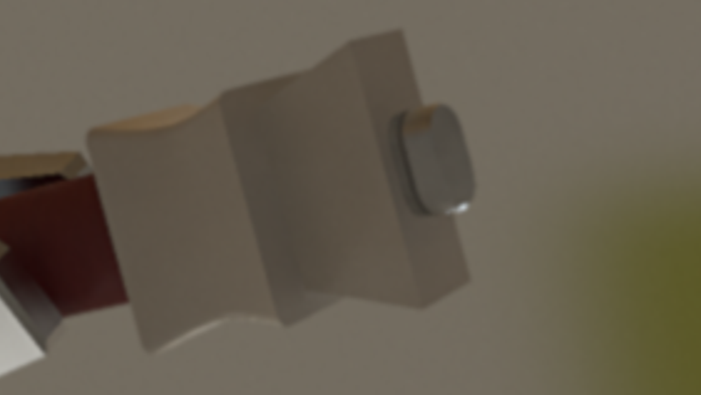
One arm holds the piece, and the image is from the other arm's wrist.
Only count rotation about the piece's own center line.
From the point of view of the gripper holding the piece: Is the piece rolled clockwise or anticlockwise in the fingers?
anticlockwise

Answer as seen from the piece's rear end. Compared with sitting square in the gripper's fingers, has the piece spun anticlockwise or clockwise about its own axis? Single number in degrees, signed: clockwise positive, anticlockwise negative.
-26

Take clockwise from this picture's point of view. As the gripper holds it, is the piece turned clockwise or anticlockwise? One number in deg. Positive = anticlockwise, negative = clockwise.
-26

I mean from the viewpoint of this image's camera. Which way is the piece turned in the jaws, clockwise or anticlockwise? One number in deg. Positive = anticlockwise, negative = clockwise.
-26
